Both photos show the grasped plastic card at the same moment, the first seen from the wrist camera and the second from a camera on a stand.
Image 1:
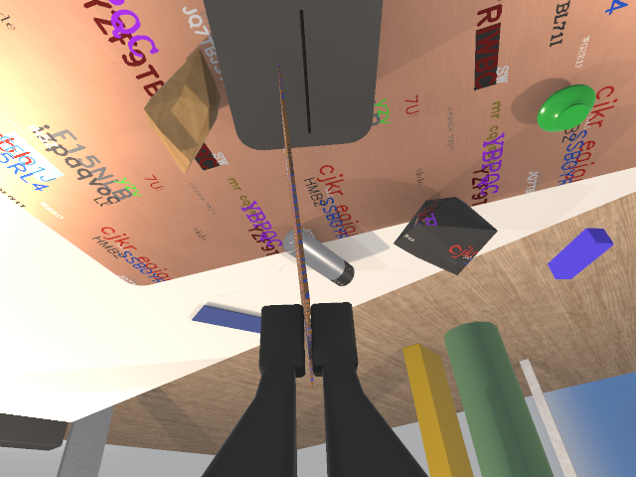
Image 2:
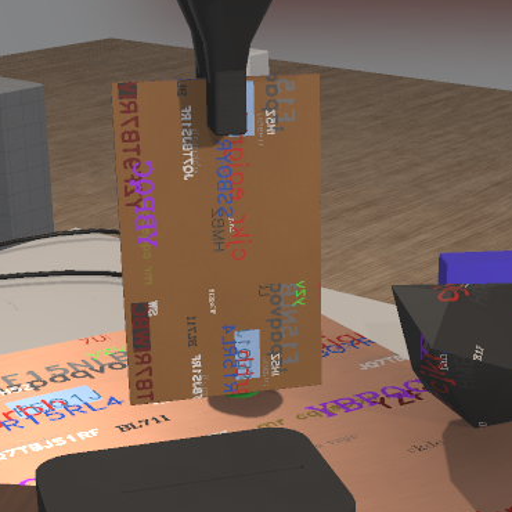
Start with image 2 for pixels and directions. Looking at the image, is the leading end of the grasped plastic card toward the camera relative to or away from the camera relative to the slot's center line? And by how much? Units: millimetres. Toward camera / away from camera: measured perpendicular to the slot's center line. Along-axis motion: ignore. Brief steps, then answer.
Image 2: tip at [227, 394], slot at [213, 478]
Image 1: tip at [284, 131], slot at [306, 80]
Let g be the gap along the axis, d the offset away from image 2's camera, and s the offset to the right in image 2
s ≈ 4.6 mm
In image 2 it looks 23.1 mm out along the axis: 0.89 g + 0.45 d = 23.1
In image 1 it looks -10.1 mm across the axis (right is positive): 0.96 d - 0.28 s = -10.1
Solving: g = 30.6 mm, d = -9.2 mm
So: toward, 9.2 mm
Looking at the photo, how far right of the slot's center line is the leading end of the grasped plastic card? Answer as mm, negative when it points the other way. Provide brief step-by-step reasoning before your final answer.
Tip at [227, 394], slot at [213, 478]
Gap along the axis ≈ 30.6 mm
Pushed straight in, it lands at [229, 493]
Its miss has a component of 15.9 px right
Scale that way ≈ 3.48 px/mm
Offset = 15.9 / 3.48 = 4.6 mm
So: 4.6
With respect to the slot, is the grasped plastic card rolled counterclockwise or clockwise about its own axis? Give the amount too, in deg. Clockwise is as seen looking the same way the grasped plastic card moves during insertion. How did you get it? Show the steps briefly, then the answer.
Across its tip, its midline runs from [135, 404] to [316, 384]
Matched to the slot, that would run from [135, 405] to [315, 383]
So it's rolled about 2° clockwise
So: clockwise, 2°
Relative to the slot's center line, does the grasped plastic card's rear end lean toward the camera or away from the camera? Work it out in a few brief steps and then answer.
Tip at [227, 394]
50 mm back along its center line: [221, 217]
If it were straight, that would be at [223, 219]
The difference has a component of 2.4 px away from the camera
At about 1.05 px/mm, that's 2.4 / 1.05 = 2.3 mm
Its rear end leans asin(2.3 / 50) = 3° that way, so its tip points toward the camera
So: away
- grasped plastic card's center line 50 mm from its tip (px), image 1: [296, 236]
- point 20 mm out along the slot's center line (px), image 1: [309, 108]
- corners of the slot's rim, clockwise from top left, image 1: [299, 13], [303, 12], [311, 131], [308, 131]
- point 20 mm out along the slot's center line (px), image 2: [211, 416]
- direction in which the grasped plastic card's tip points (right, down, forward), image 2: [0.00, 0.94, 0.35]
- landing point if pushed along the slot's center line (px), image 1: [282, 86]
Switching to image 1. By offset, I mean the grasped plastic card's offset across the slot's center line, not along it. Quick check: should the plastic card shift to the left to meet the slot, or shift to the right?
It should shift to the right.
